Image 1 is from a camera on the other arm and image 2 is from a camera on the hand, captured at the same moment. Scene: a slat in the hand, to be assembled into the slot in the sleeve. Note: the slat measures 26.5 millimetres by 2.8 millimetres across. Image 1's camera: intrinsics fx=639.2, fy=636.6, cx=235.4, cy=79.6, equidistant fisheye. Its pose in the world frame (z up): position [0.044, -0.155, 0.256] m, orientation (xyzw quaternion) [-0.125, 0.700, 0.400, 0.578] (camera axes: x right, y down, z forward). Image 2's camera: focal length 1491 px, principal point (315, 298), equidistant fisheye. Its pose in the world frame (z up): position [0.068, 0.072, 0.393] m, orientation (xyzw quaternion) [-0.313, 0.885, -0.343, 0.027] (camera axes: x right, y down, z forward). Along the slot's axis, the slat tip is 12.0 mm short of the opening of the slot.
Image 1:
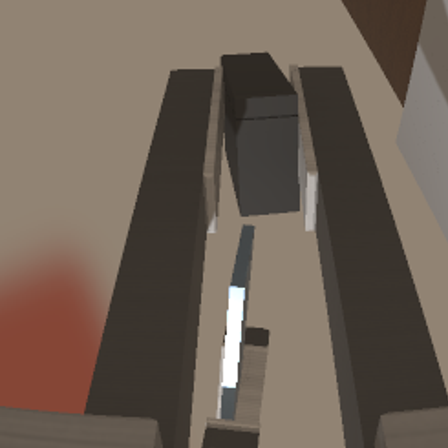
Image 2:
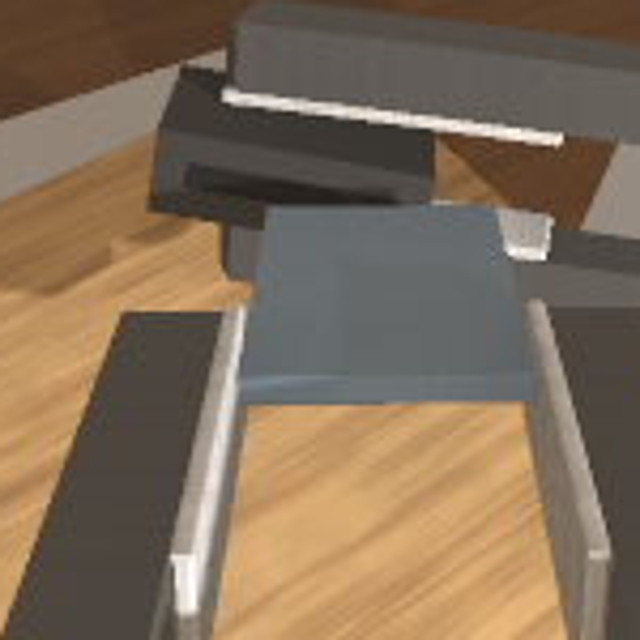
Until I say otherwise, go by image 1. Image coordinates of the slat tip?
(243, 252)

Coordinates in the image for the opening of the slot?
(258, 178)

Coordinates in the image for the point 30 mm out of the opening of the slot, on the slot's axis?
(262, 292)

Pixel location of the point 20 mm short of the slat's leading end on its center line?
(237, 329)

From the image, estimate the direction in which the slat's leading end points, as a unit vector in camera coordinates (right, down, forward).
[0.07, -0.97, -0.25]

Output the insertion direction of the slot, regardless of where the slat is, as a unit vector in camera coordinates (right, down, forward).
[-0.05, -0.97, -0.26]

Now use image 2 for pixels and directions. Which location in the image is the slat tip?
(381, 217)

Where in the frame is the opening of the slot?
(289, 194)

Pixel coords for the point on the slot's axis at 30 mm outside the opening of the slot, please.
(270, 312)

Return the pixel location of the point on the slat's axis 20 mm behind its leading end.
(383, 280)

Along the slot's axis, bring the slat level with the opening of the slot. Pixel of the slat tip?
(382, 175)

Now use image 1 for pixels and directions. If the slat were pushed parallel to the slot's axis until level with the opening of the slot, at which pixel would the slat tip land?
(241, 201)

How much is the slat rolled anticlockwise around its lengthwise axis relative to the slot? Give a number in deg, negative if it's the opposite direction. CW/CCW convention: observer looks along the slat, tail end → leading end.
11

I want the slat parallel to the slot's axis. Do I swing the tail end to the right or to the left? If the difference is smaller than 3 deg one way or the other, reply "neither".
Right

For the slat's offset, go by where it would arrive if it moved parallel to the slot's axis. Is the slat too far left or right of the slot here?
left

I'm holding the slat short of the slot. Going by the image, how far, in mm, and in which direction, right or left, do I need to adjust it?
3.8 mm, right

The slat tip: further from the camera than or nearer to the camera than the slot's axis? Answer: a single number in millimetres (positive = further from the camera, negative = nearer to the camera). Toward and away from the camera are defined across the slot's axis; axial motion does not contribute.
-11.3
